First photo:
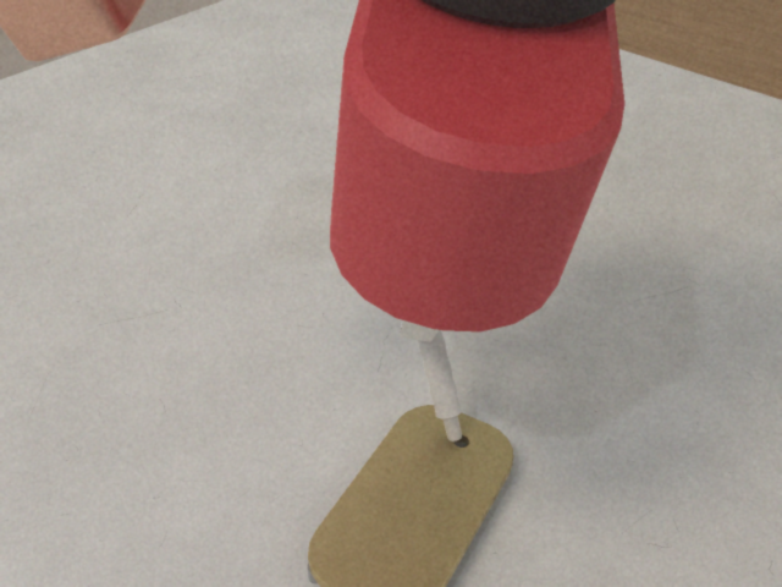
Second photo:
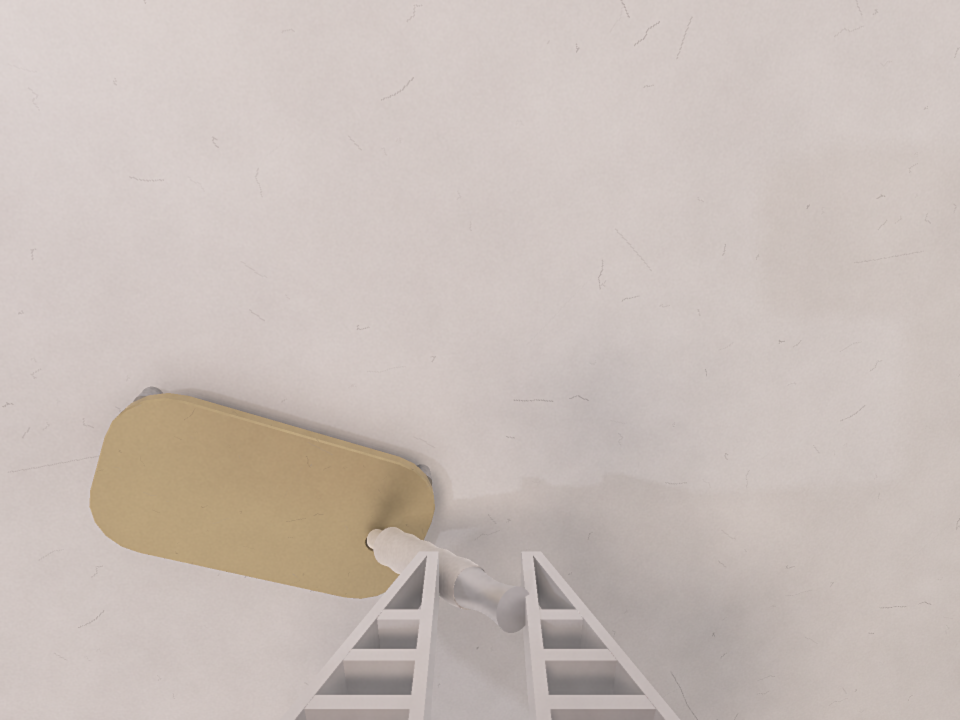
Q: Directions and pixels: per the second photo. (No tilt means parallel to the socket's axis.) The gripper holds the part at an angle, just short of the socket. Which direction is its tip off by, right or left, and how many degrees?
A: Left, 24 degrees
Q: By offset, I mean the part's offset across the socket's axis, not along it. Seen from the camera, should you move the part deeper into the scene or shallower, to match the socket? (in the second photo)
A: Deeper
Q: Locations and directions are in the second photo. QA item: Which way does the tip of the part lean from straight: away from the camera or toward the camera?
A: The tip leans 21° away from the camera.
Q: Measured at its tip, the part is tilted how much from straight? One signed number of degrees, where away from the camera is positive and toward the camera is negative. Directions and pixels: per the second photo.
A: +21°
